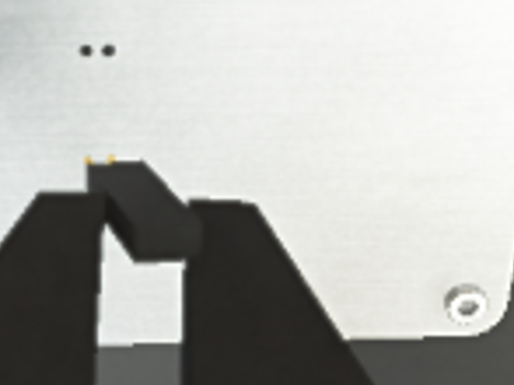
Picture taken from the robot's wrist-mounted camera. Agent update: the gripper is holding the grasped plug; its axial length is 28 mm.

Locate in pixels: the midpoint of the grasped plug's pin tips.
(99, 159)
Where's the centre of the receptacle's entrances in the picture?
(97, 51)
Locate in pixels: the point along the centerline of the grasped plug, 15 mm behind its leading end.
(133, 200)
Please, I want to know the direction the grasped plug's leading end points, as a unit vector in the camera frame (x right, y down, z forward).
[-0.19, -0.24, 0.95]
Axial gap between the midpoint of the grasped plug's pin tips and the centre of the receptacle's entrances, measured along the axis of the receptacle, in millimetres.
12.5 mm
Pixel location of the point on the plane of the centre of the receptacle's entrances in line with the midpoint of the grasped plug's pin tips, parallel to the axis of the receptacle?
(93, 105)
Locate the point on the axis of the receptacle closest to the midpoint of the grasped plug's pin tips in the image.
(103, 102)
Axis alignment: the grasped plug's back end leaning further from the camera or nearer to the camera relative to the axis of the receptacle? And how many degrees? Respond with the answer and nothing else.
13° nearer
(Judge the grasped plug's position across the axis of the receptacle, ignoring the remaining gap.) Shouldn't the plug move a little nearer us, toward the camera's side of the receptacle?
Yes
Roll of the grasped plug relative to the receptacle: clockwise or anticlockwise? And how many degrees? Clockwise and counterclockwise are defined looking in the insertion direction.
Can't tell exactly from this view: probably between 5° clockwise and 24° anticlockwise. I'd look again from closer, or from another side.
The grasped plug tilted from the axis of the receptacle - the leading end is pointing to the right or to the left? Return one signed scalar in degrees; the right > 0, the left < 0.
-11
